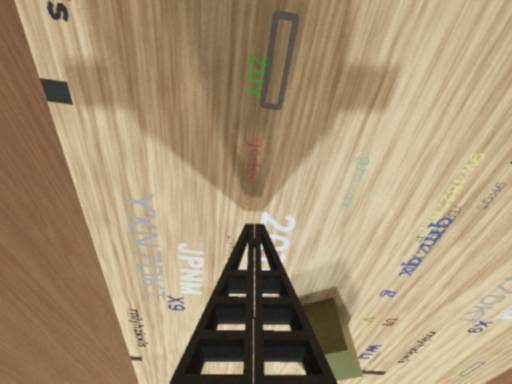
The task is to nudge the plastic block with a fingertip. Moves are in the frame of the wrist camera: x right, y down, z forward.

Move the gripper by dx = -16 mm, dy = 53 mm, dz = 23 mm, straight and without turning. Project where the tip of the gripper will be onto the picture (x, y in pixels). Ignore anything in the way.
(222, 332)

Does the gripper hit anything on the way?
No
